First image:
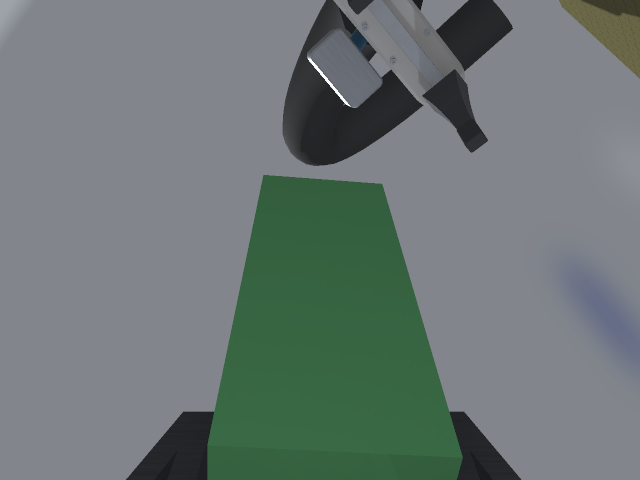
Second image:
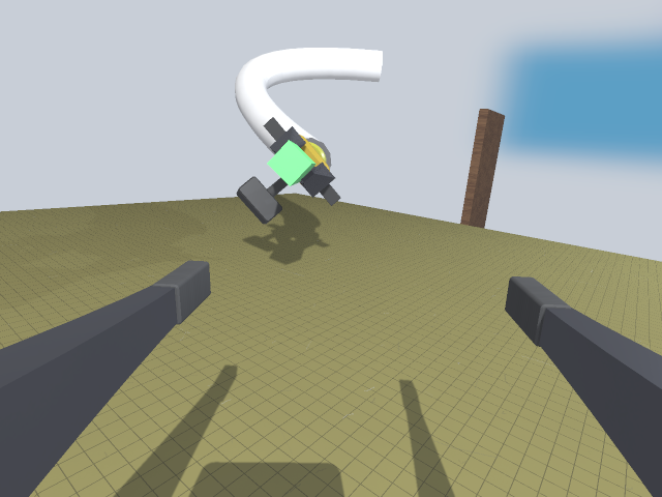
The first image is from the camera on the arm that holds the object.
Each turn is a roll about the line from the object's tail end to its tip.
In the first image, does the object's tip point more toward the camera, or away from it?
Away

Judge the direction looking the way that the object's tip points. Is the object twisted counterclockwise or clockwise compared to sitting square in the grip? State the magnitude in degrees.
Clockwise, 5°
